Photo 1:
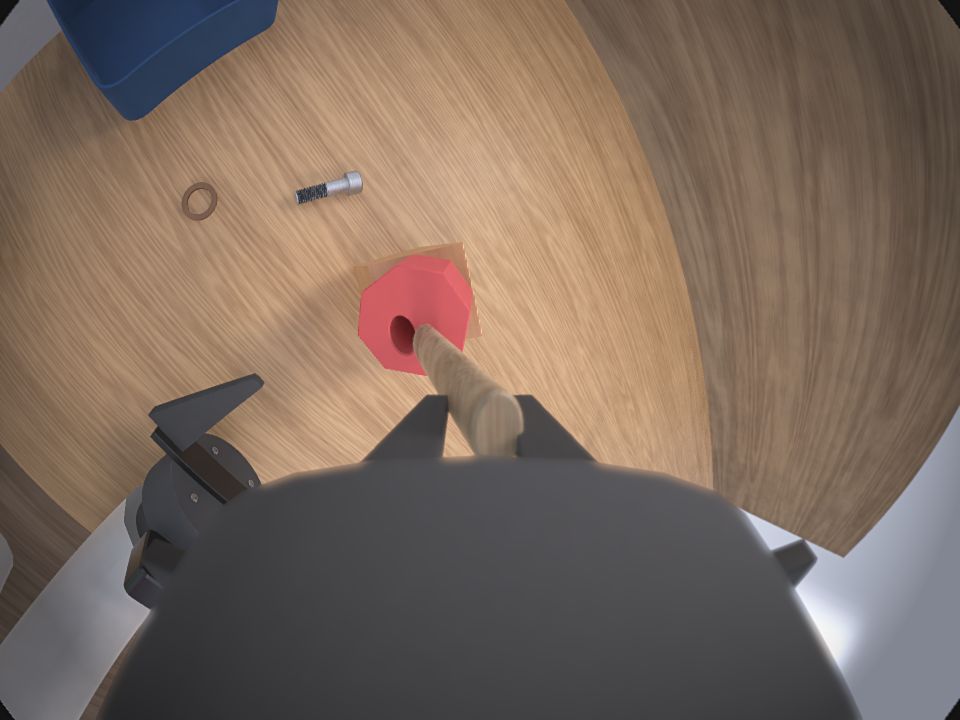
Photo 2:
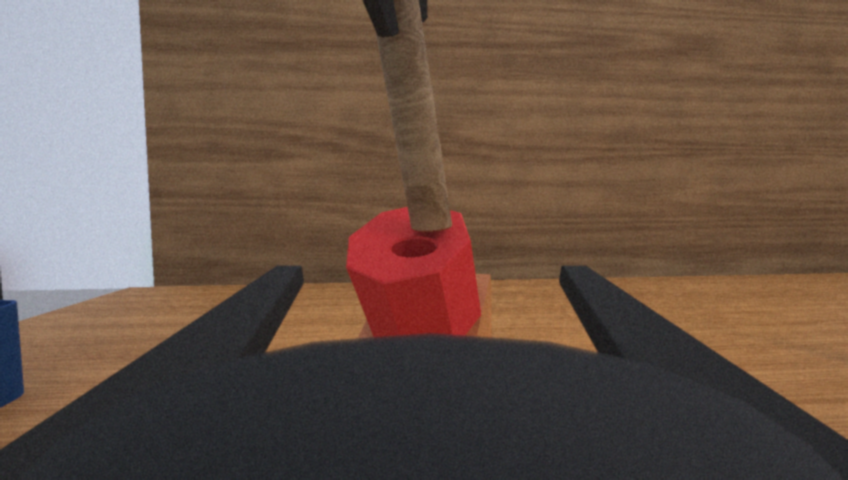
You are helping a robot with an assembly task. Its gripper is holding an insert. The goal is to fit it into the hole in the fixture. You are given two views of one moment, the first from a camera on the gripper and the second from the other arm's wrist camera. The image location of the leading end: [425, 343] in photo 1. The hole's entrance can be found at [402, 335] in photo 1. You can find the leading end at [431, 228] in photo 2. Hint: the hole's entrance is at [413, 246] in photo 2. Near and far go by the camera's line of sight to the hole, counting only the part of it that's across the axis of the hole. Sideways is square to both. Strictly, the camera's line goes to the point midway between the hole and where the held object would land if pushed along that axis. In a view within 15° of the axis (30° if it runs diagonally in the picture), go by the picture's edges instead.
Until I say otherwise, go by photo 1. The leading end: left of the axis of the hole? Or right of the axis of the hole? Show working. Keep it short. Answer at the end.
Leading end at [425, 343], hole at [402, 335]
Gap along the axis ≈ 2.3 mm
Pushed straight in, it lands at [426, 342]
Its miss has a component of 23.9 px right
Scale that way ≈ 1.85 px/mm
Offset = 23.9 / 1.85 = 12.9 mm
=> right

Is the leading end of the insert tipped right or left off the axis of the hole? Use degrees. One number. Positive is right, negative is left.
-11

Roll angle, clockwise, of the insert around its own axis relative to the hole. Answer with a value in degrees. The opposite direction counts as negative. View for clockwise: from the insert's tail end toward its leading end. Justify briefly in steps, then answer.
Across its leading end, its midline runs from [415, 344] to [436, 343]
Matched to the hole, that would run from [415, 346] to [435, 340]
So it's rolled about 12° clockwise
=> +12

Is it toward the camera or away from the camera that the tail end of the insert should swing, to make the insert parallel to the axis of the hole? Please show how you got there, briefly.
Leading end at [425, 343]
50 mm back along its center line: [444, 367]
If it were straight, that would be at [409, 386]
The difference has a component of 29.6 px toward the camera
At about 2.22 px/mm, that's 29.6 / 2.22 = 13.3 mm
Its tail end leans asin(13.3 / 50) = 15° that way, so its leading end points away from the camera
=> away

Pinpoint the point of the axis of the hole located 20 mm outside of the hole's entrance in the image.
[395, 348]

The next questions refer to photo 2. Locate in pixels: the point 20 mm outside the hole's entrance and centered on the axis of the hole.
[404, 211]

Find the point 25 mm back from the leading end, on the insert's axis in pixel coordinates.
[423, 177]

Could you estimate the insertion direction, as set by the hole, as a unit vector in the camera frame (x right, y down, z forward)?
[0.17, 0.80, 0.57]

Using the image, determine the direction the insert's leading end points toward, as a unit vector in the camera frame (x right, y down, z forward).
[0.16, 0.95, 0.27]

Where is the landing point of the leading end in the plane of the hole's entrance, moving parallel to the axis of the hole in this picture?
[432, 232]

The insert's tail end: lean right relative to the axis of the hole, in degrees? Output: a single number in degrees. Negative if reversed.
+3

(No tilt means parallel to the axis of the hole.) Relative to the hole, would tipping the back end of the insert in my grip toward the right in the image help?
No

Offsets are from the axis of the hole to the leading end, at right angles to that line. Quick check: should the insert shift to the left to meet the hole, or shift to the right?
It should shift to the left.

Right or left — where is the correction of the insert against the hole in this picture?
Left
